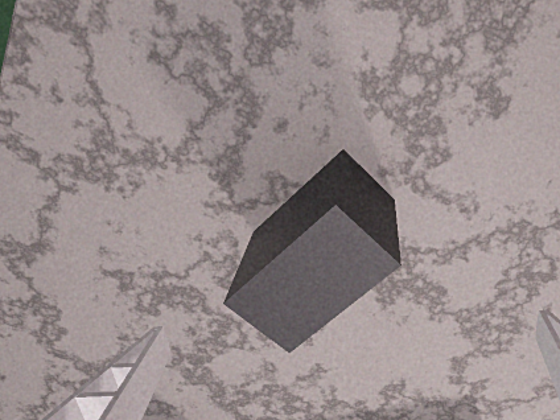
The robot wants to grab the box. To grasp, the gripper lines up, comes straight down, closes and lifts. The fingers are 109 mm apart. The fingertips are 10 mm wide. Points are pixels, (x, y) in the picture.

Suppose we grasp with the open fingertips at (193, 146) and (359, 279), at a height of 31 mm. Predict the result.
It's held firmly, and lifts cleanly.
